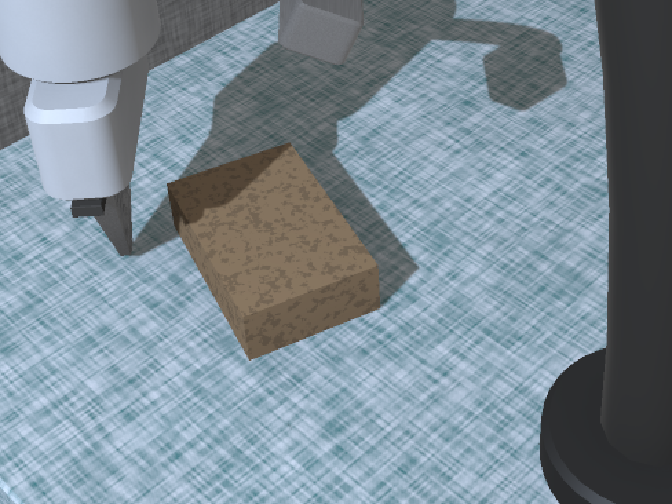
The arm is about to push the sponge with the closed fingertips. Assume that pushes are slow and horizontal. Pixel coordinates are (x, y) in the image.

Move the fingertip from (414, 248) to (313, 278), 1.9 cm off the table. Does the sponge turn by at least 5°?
Yes
